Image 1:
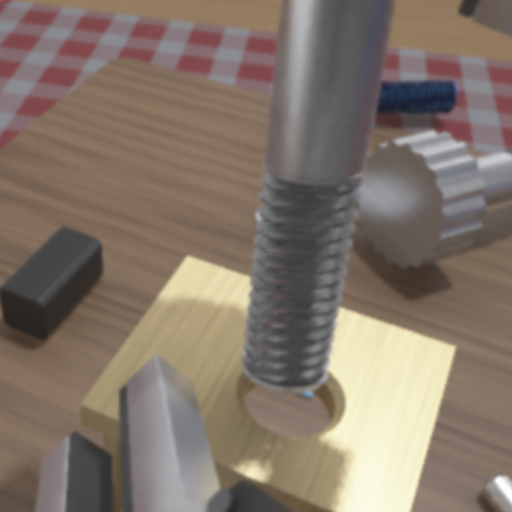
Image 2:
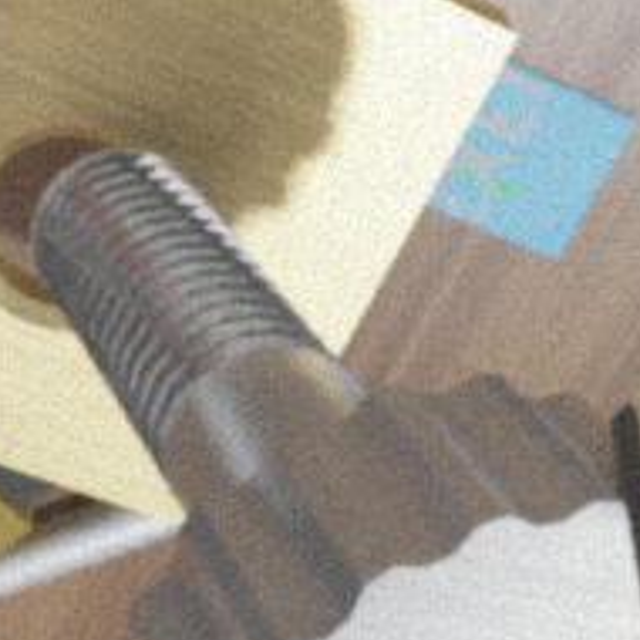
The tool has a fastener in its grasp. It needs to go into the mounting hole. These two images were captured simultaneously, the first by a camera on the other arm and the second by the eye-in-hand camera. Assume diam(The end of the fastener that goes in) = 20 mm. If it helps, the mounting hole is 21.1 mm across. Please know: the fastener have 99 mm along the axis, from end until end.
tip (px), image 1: (283, 371)

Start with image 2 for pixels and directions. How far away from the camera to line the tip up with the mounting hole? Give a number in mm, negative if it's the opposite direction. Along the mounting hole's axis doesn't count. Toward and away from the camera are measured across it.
1.8

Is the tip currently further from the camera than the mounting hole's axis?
no

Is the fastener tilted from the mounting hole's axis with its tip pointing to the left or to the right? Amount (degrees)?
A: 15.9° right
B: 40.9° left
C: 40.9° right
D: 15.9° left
D

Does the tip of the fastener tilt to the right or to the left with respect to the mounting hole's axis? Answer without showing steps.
left
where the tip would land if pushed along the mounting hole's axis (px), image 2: (116, 218)
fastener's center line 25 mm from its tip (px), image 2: (188, 331)
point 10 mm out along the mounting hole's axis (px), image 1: (299, 365)
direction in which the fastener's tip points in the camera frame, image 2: [-0.43, -0.50, 0.75]
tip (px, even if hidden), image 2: (116, 229)
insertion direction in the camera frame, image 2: [-0.17, -0.54, 0.83]
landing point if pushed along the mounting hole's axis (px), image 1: (281, 378)
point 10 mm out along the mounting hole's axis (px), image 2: (73, 274)
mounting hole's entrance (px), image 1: (290, 394)
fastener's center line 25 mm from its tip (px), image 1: (298, 271)
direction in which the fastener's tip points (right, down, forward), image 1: [-0.02, 0.85, 0.52]
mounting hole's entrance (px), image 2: (74, 232)

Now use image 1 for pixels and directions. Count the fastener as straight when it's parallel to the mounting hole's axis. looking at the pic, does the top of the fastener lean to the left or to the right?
left
